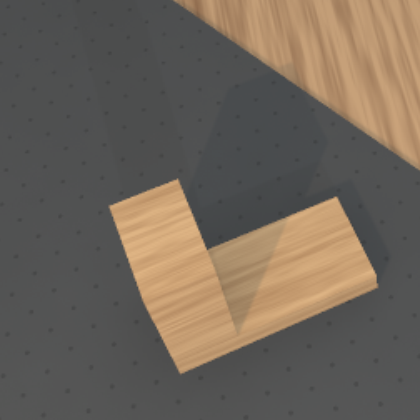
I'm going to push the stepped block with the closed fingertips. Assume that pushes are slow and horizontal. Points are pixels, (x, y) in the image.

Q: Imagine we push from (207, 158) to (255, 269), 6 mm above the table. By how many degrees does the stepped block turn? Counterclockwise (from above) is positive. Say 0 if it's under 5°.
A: -18
